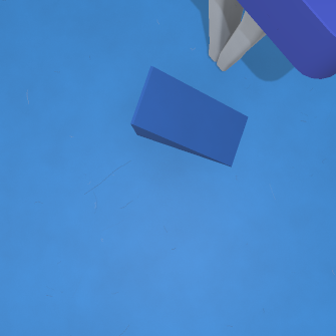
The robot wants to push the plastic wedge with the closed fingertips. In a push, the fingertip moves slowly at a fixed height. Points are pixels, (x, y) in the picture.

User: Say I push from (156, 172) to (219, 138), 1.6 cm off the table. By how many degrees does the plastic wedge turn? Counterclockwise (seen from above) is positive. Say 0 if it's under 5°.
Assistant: 33

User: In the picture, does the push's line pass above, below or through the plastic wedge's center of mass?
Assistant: Below it

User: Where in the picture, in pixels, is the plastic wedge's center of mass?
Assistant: (178, 117)

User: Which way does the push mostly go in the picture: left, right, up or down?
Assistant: right
